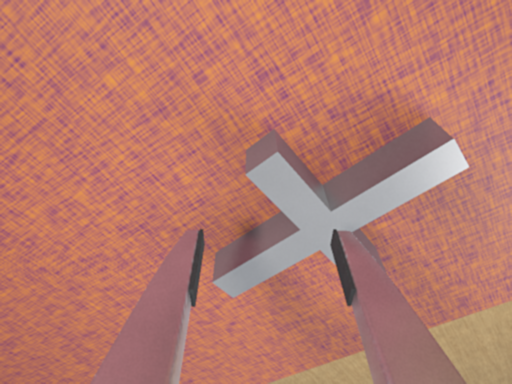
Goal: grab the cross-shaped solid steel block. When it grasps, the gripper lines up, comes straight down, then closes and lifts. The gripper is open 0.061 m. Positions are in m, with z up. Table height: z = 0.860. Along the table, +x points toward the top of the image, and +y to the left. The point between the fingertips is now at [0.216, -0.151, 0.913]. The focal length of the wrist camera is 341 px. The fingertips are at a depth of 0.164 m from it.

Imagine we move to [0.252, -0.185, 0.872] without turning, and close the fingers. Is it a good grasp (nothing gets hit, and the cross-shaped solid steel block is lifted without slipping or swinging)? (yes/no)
no
